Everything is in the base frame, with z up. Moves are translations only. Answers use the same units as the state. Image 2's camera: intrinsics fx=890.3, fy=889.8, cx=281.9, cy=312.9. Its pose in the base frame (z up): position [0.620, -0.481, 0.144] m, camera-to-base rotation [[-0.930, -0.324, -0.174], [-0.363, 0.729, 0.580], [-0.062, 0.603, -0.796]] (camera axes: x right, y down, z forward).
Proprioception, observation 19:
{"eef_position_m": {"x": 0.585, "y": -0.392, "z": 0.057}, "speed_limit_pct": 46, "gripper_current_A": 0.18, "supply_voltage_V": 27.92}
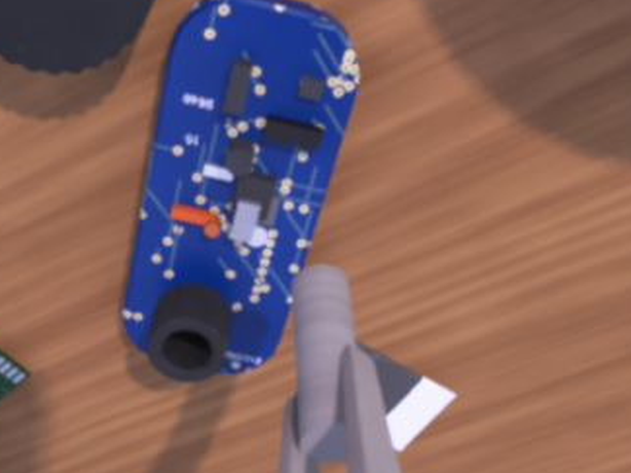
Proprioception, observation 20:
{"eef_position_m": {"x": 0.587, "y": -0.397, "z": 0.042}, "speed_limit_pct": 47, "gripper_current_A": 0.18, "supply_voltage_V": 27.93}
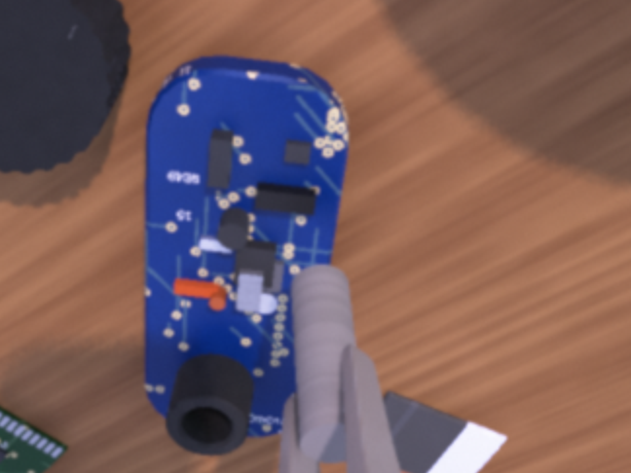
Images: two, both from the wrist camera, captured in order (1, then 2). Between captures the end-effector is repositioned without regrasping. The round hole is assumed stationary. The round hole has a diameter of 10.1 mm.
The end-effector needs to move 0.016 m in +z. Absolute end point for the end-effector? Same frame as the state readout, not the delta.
{"x": 0.587, "y": -0.397, "z": 0.058}
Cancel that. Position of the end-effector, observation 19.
{"x": 0.585, "y": -0.392, "z": 0.057}
